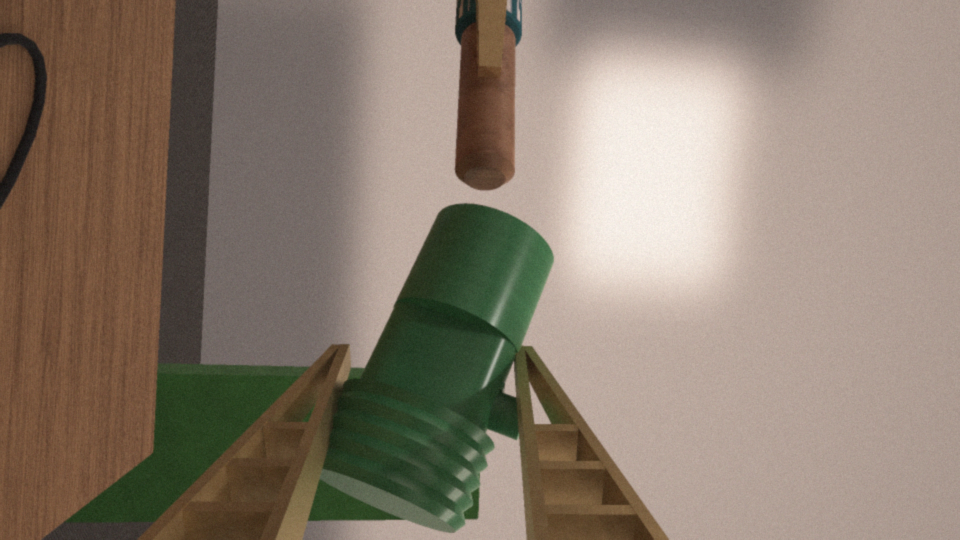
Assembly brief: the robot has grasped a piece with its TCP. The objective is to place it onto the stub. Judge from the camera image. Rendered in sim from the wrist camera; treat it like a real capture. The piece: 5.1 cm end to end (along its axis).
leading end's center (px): (494, 240)
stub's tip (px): (484, 178)
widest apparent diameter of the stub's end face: 41 px
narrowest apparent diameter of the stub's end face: 24 px
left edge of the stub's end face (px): (463, 178)
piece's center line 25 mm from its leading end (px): (444, 357)
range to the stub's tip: 14.9 cm
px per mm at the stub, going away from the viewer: 3.0
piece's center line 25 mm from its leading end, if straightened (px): (492, 364)
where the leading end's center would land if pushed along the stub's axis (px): (495, 179)
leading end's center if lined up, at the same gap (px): (482, 240)
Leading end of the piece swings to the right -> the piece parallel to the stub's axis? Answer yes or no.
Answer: no
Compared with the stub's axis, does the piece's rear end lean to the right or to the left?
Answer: left
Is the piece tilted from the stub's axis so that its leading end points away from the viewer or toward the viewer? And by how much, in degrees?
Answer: 2 degrees toward
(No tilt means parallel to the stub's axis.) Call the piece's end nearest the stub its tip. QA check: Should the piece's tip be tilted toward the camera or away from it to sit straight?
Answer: The tip should be tilted 2° away from the camera.
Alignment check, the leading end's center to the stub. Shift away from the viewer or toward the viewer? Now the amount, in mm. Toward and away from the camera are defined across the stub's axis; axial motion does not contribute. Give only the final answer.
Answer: 0 mm
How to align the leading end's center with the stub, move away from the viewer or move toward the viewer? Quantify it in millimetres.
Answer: 0 mm
